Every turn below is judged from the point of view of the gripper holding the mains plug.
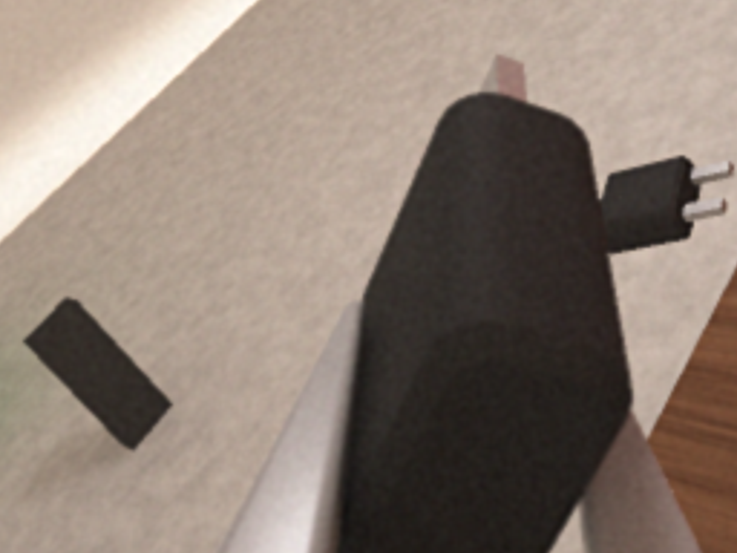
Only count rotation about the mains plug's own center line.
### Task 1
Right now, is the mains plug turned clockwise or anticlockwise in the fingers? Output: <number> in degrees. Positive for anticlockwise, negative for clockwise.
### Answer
-21

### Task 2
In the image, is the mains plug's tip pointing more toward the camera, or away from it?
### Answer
away
